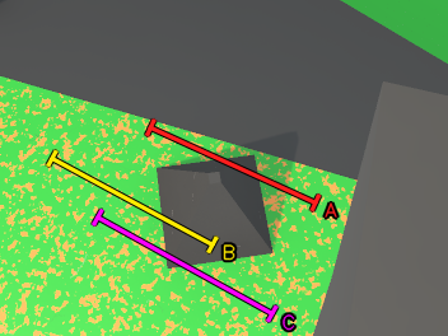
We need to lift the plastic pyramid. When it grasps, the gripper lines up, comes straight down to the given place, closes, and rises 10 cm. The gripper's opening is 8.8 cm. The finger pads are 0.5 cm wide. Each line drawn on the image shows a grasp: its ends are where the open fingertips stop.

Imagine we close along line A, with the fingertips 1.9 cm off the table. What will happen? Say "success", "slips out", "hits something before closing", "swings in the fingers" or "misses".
slips out
